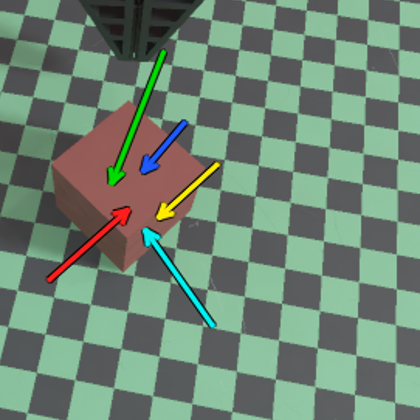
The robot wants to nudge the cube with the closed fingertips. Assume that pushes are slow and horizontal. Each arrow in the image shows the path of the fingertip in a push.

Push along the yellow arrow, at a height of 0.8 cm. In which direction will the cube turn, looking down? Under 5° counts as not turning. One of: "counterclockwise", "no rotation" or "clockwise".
clockwise
